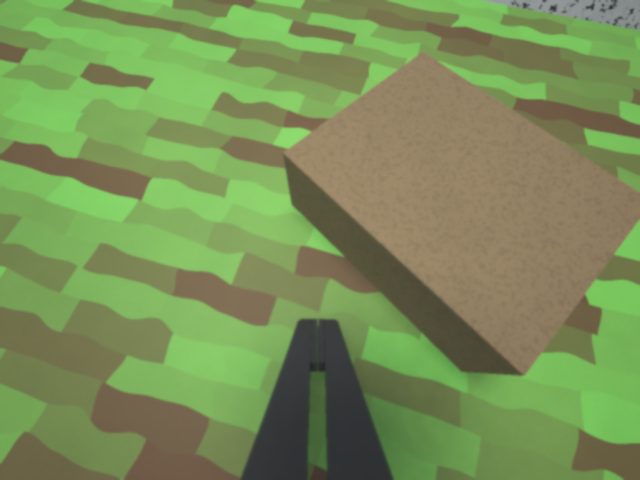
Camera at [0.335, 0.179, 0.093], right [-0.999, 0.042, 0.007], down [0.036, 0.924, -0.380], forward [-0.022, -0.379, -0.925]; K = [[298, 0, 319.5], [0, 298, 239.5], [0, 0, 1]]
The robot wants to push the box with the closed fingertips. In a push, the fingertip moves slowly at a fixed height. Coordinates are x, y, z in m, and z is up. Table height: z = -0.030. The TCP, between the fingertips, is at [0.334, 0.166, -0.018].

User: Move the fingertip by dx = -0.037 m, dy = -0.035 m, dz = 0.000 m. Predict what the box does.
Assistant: It slides along with almost no turn.

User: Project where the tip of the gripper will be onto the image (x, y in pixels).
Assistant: [405, 231]
